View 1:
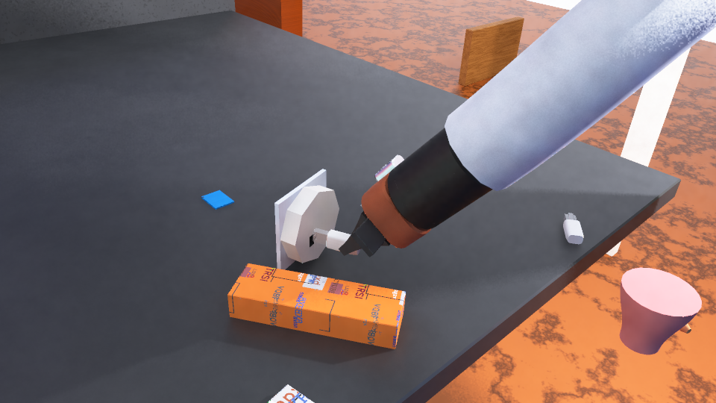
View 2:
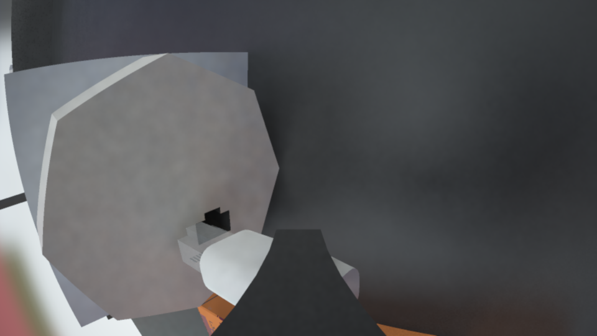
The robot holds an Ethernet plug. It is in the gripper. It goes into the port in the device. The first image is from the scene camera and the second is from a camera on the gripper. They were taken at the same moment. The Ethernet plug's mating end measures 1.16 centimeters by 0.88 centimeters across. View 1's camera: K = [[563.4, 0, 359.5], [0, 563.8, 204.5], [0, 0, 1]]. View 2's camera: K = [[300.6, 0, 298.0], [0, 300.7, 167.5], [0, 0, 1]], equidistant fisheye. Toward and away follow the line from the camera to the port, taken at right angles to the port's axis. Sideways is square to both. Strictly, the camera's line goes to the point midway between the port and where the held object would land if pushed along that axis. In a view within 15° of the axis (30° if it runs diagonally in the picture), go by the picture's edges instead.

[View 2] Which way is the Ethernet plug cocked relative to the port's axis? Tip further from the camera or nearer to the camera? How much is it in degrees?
7° further
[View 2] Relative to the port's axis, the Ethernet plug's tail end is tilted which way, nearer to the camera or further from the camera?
nearer
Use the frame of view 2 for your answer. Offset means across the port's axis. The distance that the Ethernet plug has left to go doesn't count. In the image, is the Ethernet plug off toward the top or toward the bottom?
Bottom
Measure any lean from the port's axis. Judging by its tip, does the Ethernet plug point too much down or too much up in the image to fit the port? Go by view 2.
down
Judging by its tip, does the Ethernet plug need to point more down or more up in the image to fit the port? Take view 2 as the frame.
up
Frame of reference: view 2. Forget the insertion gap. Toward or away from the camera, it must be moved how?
Away from the camera
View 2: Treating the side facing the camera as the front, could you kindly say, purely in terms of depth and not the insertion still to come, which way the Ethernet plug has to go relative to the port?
Toward the back
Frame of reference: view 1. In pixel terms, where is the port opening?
[311, 240]
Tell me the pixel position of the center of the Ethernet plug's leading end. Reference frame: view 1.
[314, 234]
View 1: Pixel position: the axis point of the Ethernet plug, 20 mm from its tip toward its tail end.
[333, 239]
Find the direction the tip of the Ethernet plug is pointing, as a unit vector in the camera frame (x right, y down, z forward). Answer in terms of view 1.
[-0.93, -0.23, 0.27]
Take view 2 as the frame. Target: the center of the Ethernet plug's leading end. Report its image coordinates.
[197, 242]
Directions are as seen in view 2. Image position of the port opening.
[214, 227]
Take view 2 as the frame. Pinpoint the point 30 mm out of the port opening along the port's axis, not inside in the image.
[289, 273]
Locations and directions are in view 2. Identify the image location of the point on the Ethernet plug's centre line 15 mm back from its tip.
[229, 259]
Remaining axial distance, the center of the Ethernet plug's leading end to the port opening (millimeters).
3 mm
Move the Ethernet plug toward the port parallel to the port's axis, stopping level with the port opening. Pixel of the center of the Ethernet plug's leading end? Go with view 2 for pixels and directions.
[191, 238]
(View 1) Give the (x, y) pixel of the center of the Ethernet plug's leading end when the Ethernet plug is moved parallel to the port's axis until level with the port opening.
[311, 233]
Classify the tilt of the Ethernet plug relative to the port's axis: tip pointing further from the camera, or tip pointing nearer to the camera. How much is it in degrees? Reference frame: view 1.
8° nearer
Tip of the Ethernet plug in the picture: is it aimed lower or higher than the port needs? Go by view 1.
lower
